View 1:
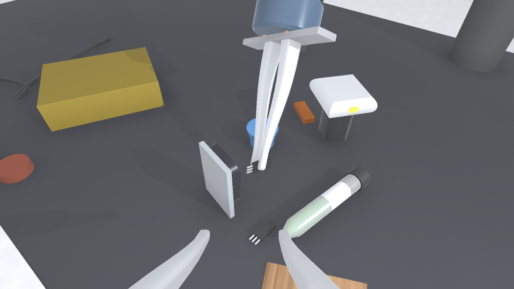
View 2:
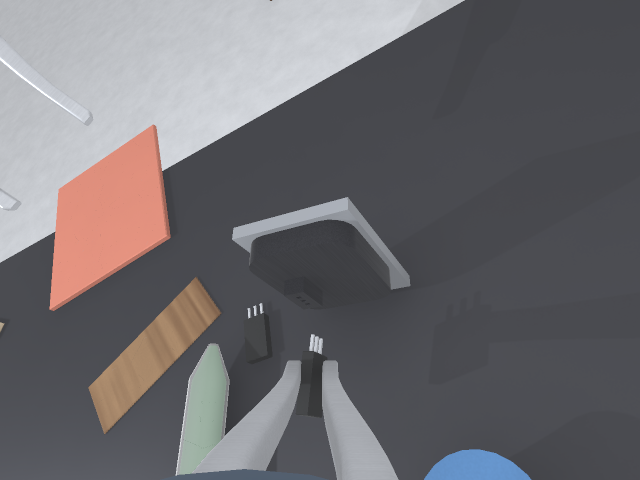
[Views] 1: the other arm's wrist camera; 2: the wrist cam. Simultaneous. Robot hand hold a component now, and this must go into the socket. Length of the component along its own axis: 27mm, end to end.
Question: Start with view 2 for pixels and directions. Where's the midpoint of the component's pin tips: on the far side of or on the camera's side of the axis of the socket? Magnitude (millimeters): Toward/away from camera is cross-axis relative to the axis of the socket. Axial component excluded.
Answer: far side, 3.2 mm
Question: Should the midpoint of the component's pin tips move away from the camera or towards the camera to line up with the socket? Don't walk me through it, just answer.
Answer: towards
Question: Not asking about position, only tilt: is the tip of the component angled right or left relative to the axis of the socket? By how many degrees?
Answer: right, 4.8°
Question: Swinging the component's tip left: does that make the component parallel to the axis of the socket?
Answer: yes
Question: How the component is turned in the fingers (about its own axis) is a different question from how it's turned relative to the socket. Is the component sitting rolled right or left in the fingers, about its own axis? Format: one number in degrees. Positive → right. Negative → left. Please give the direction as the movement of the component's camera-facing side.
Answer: -24.3
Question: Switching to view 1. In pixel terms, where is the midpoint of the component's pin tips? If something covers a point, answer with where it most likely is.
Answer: [246, 170]
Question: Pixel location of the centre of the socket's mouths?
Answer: [238, 174]
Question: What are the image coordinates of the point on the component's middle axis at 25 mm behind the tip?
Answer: [268, 162]
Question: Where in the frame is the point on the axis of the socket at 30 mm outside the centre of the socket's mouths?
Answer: [263, 160]
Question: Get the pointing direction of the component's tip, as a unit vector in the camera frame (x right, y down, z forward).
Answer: [-0.86, 0.29, -0.41]
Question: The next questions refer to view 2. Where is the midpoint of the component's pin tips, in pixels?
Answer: [317, 336]
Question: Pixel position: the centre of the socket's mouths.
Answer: [303, 301]
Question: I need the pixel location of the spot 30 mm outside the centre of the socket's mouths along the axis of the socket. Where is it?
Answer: [301, 382]
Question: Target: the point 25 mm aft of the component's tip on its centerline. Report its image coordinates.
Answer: [309, 408]
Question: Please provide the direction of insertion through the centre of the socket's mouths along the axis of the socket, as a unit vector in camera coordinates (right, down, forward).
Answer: [0.00, -0.86, 0.52]
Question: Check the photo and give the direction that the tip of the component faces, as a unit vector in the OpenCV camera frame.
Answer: [0.09, -0.91, 0.41]
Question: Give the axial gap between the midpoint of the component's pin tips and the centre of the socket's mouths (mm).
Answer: 12.6 mm
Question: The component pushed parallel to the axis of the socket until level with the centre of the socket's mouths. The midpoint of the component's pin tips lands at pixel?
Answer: [317, 304]
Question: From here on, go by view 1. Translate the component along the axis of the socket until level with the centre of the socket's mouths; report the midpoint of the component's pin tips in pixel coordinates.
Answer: [236, 176]
